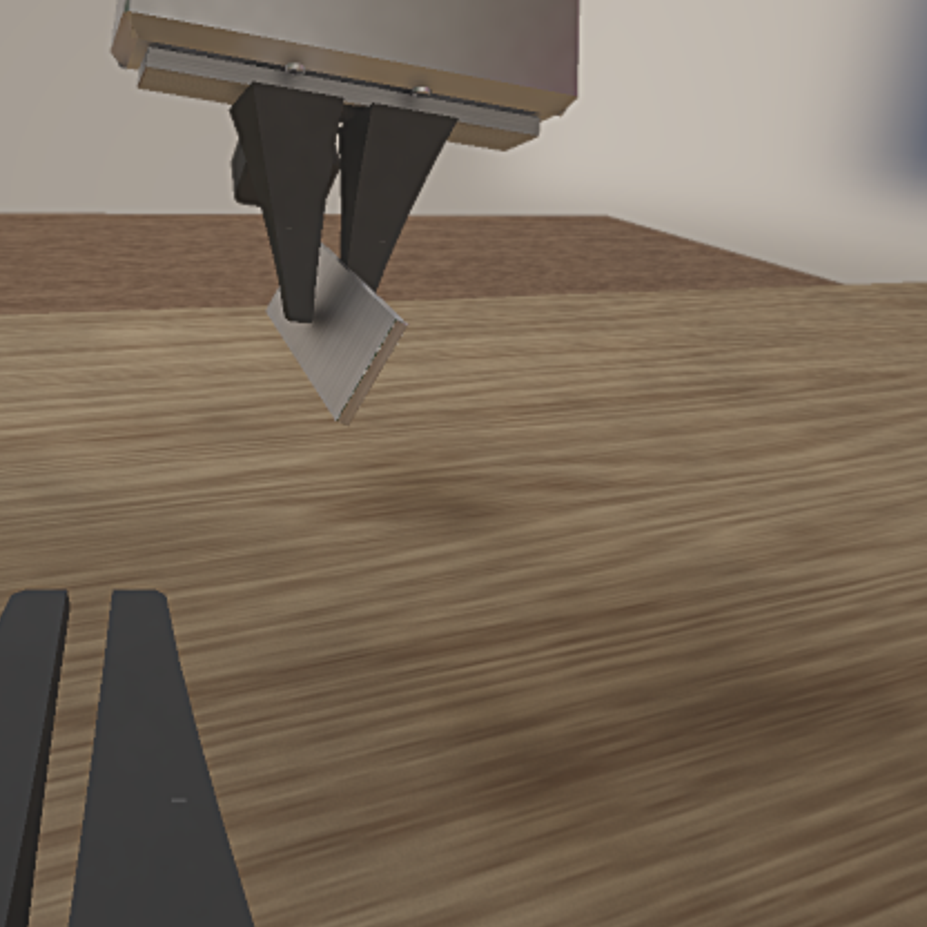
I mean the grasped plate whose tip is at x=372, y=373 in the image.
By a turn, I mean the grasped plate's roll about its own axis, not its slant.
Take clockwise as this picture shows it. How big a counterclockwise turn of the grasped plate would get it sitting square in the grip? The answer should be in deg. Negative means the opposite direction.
18
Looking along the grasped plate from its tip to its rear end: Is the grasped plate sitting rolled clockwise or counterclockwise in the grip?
Clockwise
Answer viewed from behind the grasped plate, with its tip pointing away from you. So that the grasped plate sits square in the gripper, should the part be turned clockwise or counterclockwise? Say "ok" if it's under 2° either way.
Clockwise
